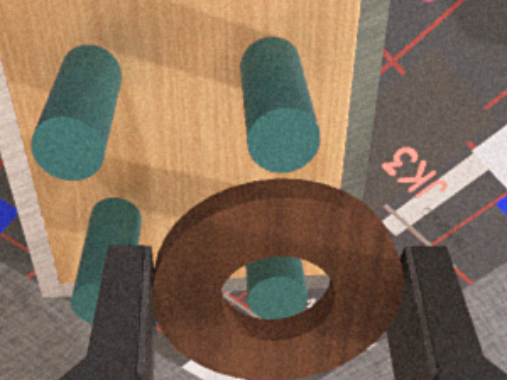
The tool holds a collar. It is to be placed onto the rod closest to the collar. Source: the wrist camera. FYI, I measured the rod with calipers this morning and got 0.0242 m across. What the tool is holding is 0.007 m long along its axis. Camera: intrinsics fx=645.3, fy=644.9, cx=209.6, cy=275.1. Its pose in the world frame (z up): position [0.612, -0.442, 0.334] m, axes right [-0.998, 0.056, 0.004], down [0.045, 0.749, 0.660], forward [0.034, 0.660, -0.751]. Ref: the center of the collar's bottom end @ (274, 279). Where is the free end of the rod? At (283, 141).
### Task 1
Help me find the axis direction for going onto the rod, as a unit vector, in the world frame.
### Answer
[0.00, 0.00, -1.00]
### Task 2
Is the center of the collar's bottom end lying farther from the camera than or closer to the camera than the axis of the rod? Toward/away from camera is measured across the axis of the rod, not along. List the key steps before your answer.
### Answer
Leading end at (274, 279), rod at (283, 141)
Gap along the axis ≈ 82.1 mm
Pushed straight on, it lands at (253, 107)
Its miss has a component of 39.2 px closer to the camera
Scale that way ≈ 2.78 px/mm
Offset = 39.2 / 2.78 = 14.1 mm
Answer: closer
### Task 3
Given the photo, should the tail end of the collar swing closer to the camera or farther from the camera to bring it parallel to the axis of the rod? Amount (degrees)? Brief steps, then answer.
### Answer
If it were straight, the collar would be seen about 42° from end-on
It's seen about 42° from end-on
Its tail end leans 42 - 42 = 0°
Answer: 0°
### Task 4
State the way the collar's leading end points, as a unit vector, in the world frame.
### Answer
[0.00, 0.00, -1.00]
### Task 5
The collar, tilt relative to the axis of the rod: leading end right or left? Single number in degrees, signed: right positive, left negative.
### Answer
0
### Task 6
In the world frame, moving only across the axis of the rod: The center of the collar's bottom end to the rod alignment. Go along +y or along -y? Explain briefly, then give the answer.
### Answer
Move right ≈ 7.9 mm, along [-0.99, -0.14, 0.00]
Move farther from the camera ≈ 14.1 mm, along [-0.14, 0.99, 0.00]
y: 7.9 × -0.14 + 14.1 × 0.99 = 12.9 mm
Answer: +y
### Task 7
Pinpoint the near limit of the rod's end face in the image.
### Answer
(279, 108)
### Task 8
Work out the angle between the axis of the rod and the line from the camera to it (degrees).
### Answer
30°
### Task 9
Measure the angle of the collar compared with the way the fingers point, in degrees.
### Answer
16°
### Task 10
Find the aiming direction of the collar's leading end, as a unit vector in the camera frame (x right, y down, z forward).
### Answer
[0.00, -0.66, 0.75]
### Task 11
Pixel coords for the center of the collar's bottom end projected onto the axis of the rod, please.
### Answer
(315, 318)
